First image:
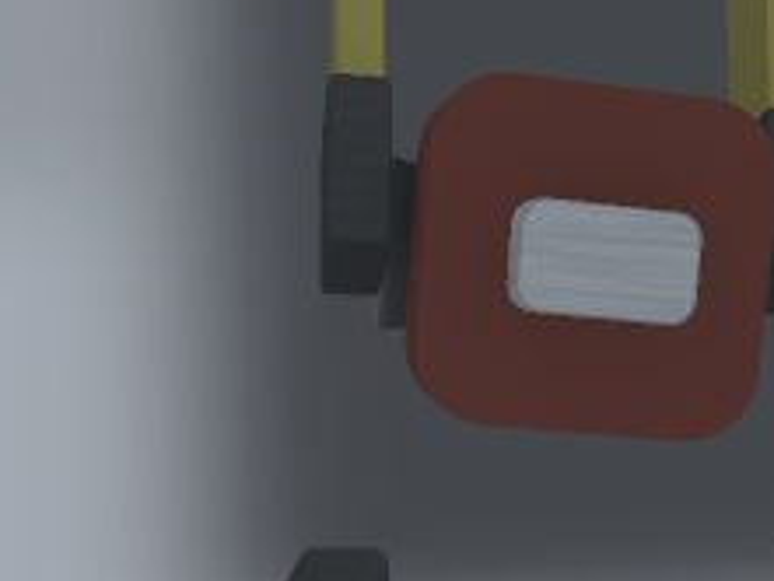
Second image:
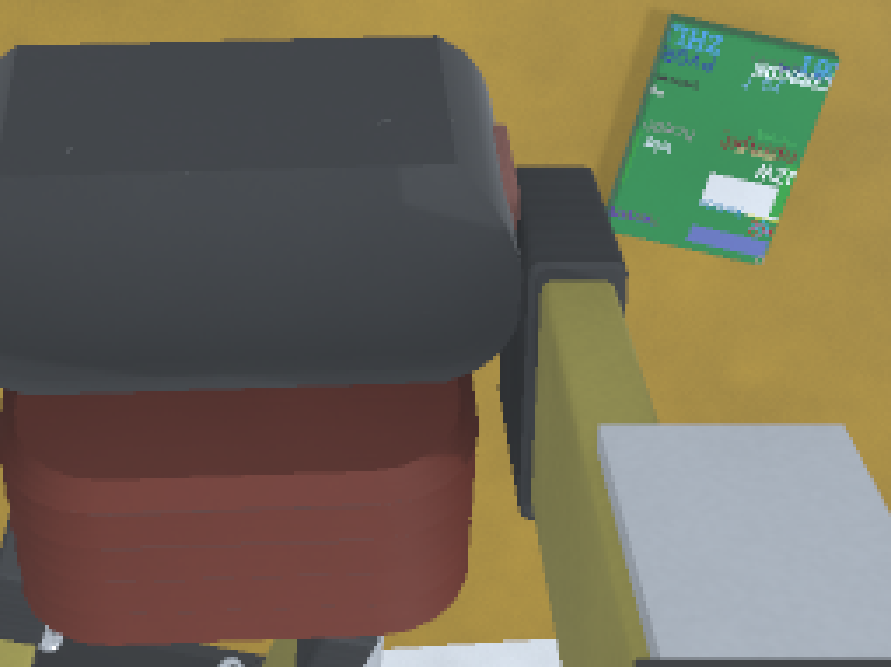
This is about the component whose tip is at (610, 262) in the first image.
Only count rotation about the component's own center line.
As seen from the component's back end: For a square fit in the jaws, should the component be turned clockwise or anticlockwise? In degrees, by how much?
clockwise, 3°
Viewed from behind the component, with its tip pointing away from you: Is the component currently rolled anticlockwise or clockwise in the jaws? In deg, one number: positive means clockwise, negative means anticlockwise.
-3
